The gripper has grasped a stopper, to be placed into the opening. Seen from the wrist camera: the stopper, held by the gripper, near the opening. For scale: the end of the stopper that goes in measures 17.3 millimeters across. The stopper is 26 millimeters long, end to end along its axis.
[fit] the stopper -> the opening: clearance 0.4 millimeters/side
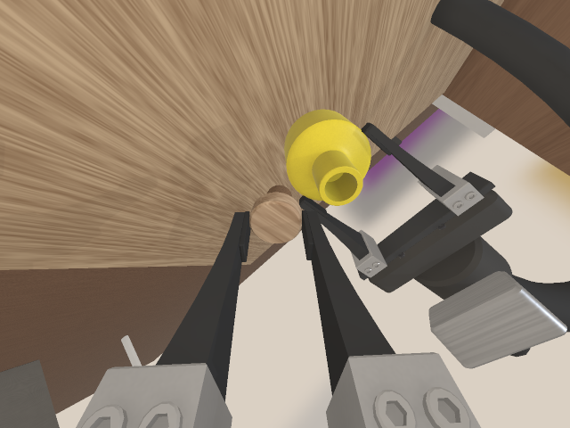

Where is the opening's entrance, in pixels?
[341, 187]
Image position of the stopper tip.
[279, 196]
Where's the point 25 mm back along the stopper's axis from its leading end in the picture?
[275, 223]
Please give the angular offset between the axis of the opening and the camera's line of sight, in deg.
32.7°
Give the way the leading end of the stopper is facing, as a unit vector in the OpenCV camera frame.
[0.05, -0.56, 0.83]
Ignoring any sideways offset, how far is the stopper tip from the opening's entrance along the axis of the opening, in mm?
1.1 mm
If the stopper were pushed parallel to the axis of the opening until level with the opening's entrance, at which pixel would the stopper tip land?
[279, 195]
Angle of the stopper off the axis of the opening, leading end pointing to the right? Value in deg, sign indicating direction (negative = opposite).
5.1
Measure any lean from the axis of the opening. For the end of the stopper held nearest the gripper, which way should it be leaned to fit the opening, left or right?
right
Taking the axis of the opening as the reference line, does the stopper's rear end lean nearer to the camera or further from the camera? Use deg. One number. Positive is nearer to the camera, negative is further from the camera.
2.5
